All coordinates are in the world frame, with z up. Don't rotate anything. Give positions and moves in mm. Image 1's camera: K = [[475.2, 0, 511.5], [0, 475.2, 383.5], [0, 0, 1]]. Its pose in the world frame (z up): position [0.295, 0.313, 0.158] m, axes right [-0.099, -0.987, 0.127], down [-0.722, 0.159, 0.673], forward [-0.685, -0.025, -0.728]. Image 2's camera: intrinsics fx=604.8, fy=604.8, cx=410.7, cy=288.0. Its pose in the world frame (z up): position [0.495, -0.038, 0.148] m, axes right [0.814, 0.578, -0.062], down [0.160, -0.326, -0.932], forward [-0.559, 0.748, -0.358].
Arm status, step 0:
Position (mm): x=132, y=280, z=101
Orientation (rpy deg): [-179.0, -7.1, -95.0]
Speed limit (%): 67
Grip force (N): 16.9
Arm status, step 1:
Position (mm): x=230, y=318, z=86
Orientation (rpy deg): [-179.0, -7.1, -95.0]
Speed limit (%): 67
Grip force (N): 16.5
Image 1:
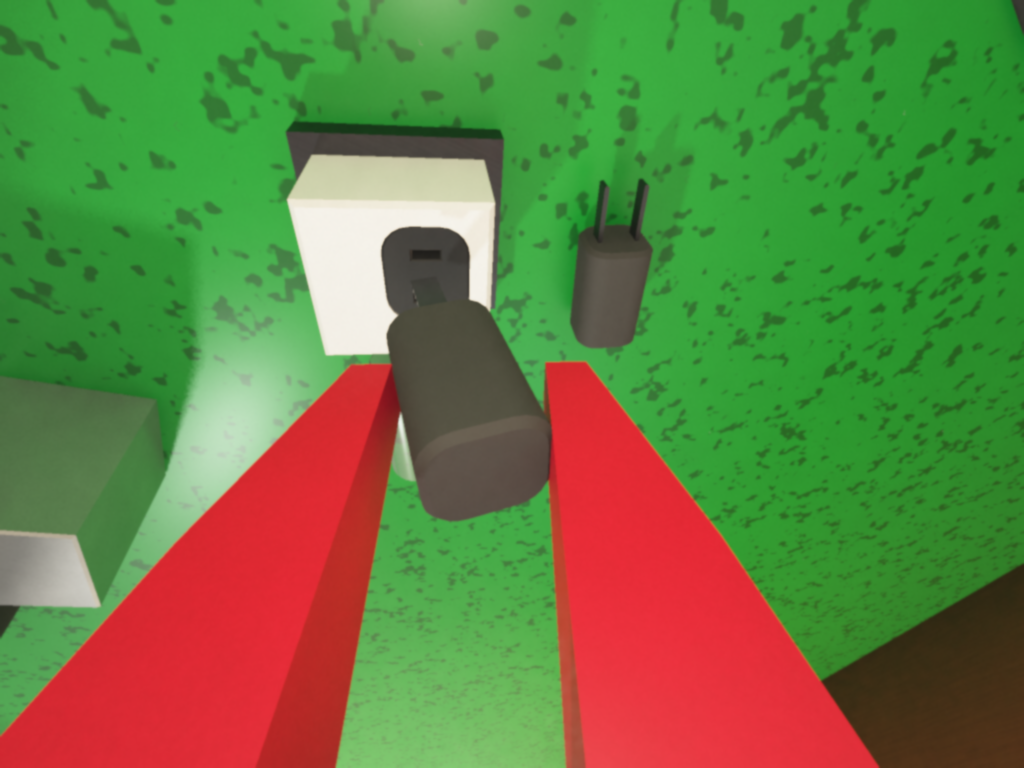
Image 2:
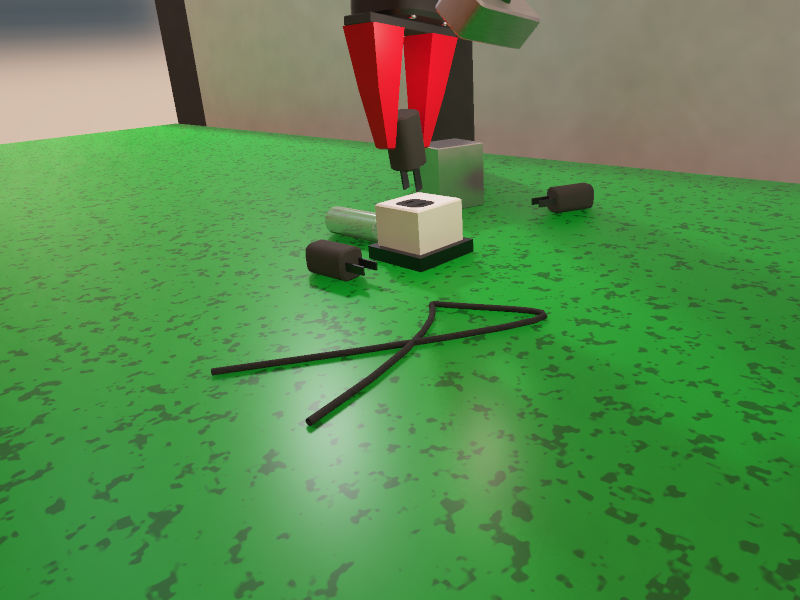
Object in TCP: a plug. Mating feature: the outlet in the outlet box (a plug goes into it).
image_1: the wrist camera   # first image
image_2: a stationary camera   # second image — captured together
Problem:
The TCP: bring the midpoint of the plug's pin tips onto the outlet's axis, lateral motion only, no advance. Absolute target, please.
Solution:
x=231, y=318, z=86
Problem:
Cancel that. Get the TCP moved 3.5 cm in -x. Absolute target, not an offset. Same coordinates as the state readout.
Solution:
x=195, y=318, z=86
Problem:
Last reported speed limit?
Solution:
67%
